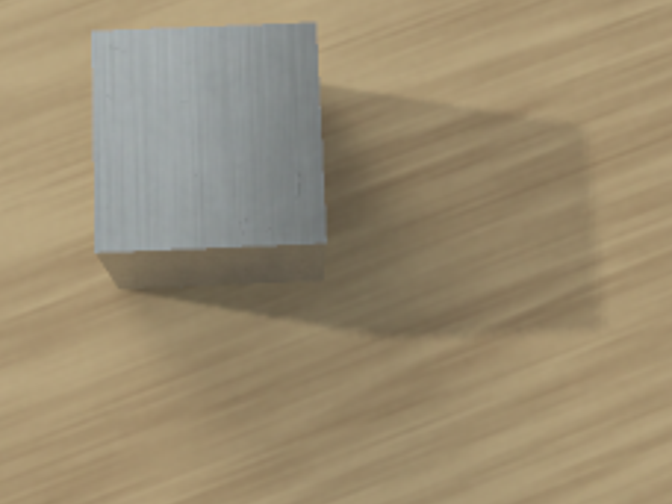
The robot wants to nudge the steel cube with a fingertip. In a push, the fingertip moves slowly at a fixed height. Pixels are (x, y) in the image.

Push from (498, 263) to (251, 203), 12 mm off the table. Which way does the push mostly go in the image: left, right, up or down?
left

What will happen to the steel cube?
It slides, and turns clockwise by about 20° (seen from above).
